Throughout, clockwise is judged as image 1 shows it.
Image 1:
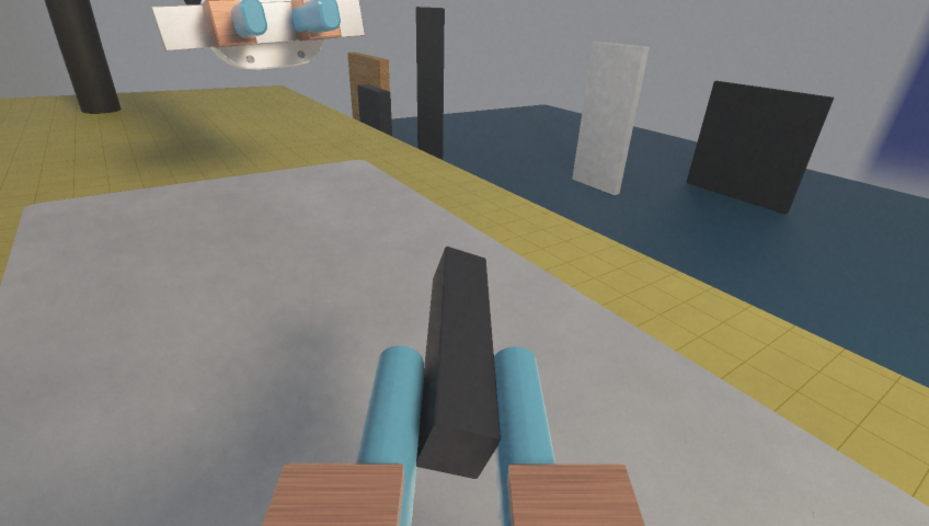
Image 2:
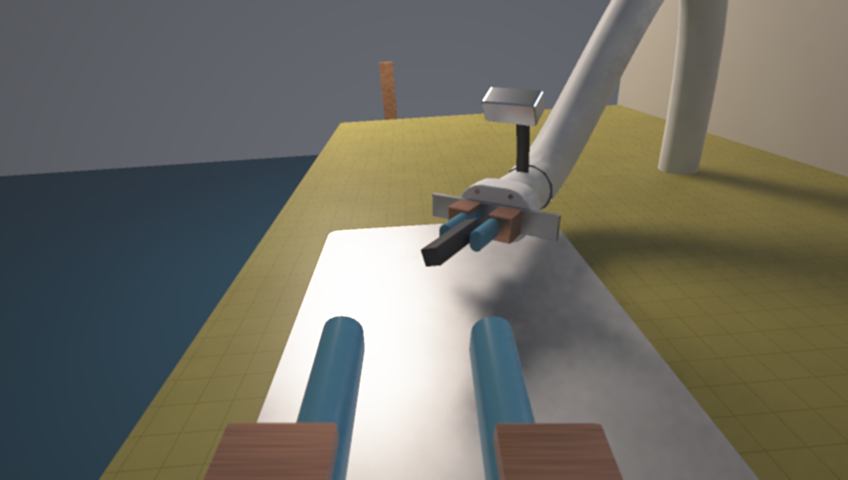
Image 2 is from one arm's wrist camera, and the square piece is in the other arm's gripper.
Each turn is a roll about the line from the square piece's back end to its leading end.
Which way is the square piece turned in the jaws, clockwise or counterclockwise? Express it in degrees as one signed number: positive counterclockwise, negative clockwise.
-19

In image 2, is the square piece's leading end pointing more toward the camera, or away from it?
Toward

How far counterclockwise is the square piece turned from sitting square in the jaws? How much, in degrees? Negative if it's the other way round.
-19
